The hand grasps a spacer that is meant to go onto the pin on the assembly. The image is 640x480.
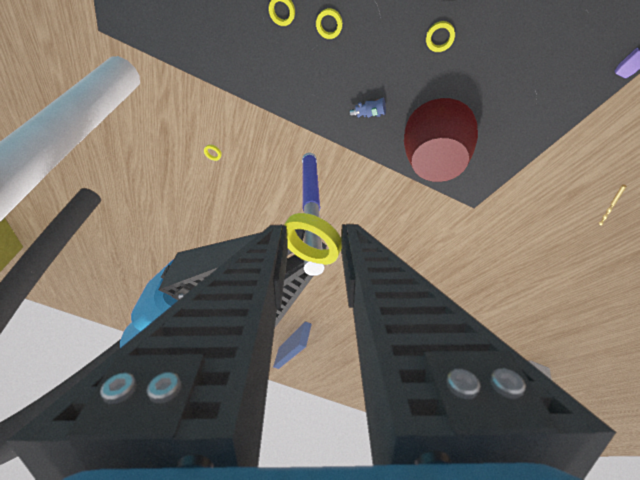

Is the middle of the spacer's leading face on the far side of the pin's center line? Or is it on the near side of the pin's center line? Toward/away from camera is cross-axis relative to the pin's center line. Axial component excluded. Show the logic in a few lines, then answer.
Leading end at [314, 234], pin at [314, 268]
Gap along the axis ≈ 7.7 mm
Pushed straight on, it lands at [313, 224]
Its miss has a component of 43.8 px to the near side
Scale that way ≈ 1.65 px/mm
Offset = 43.8 / 1.65 = 26.5 mm
=> Near side
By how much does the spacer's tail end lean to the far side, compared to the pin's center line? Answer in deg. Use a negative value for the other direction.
14
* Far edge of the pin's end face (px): [314, 275]
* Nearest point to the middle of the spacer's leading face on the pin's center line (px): [314, 279]
